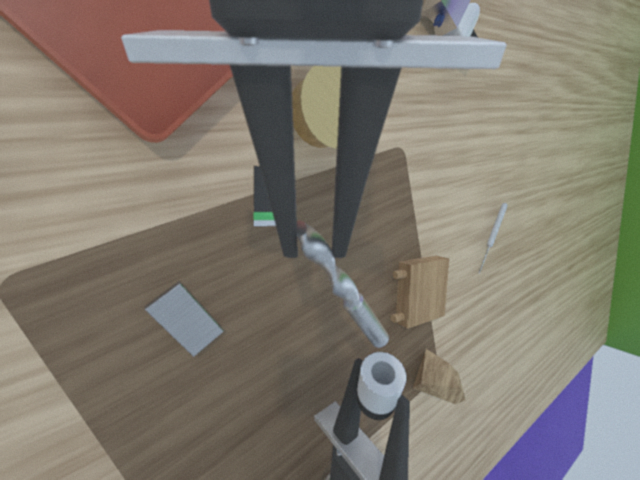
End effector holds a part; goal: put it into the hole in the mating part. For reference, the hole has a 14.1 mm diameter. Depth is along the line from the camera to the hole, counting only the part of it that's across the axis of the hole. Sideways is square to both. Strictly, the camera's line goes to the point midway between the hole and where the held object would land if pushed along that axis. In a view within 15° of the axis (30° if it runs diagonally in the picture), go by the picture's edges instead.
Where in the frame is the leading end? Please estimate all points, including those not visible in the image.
[379, 339]

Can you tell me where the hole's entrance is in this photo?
[383, 372]

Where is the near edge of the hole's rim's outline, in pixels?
[380, 384]

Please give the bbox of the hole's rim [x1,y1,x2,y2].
[371, 361, 395, 385]

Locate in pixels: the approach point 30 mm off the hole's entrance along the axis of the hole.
[390, 345]

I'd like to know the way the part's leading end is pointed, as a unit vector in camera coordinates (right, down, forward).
[0.45, 0.66, 0.59]

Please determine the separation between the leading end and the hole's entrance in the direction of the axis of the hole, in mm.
4.8 mm

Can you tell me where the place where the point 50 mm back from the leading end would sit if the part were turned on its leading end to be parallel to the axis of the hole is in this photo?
[392, 285]

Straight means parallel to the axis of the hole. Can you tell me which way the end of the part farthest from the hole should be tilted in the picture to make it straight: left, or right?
Right

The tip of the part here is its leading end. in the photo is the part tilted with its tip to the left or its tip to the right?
right

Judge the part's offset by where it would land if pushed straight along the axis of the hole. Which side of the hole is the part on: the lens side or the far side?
the far side

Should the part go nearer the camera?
Yes

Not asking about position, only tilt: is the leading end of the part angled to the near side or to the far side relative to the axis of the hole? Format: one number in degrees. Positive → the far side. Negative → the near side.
+12
